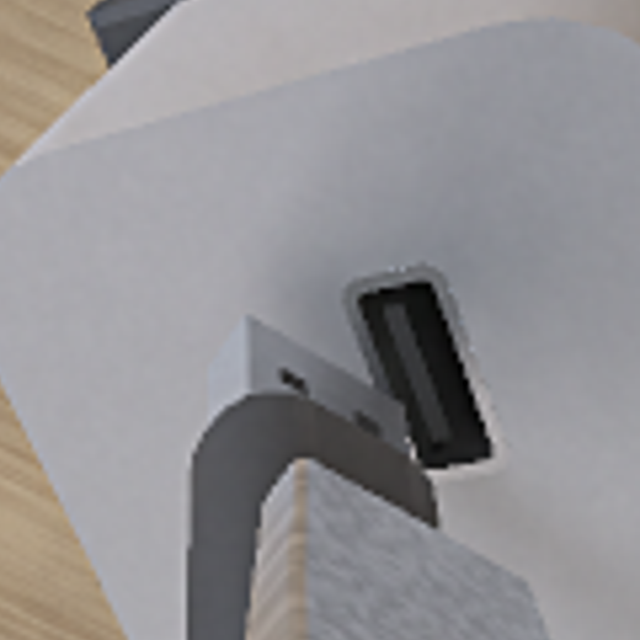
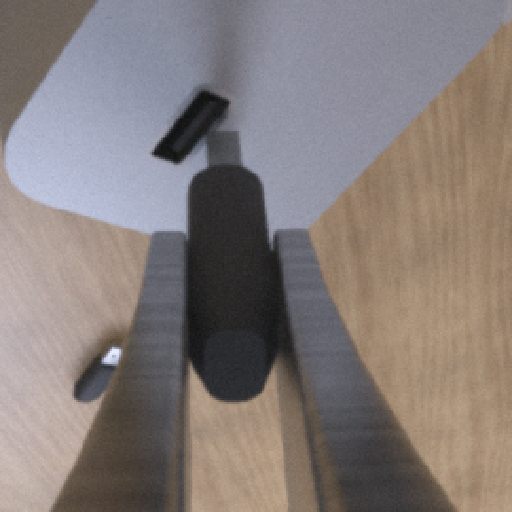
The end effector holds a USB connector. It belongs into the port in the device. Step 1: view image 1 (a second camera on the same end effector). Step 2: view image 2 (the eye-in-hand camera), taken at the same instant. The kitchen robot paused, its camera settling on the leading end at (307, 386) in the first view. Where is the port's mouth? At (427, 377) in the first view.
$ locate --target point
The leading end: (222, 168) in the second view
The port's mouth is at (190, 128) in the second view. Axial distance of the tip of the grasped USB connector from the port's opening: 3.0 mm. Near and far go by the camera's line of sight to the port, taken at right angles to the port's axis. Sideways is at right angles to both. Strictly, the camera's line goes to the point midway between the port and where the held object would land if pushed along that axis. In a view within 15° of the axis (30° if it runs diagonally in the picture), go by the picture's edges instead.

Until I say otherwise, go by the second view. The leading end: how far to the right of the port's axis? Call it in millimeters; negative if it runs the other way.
+2.2
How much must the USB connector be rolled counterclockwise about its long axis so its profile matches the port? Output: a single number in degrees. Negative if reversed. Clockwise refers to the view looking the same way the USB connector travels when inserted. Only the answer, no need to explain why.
-35
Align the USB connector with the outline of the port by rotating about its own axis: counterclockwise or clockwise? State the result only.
clockwise
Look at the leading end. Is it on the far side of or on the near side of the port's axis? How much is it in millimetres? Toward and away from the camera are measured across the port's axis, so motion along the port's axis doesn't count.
6.5 mm to the far side
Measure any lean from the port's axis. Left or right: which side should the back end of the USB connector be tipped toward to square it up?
Right
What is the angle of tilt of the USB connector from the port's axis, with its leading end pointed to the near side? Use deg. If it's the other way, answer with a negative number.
-19
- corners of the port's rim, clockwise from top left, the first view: (354, 294), (431, 277), (497, 458), (423, 471)
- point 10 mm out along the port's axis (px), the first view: (379, 459)
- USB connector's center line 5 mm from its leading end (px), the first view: (310, 425)
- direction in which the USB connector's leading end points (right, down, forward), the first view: [-0.03, -0.63, 0.77]
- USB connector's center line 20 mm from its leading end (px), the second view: (227, 246)
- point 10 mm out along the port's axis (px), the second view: (208, 178)
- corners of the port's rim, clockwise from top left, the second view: (201, 88), (232, 101), (179, 165), (148, 154)
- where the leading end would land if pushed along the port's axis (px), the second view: (217, 154)
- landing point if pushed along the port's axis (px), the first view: (323, 362)
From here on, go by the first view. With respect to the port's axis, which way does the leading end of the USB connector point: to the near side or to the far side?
far side
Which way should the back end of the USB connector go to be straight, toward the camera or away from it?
Away from the camera, by 12°.
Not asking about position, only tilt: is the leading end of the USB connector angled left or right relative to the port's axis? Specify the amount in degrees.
17° left
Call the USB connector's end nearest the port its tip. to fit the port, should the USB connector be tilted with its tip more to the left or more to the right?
right
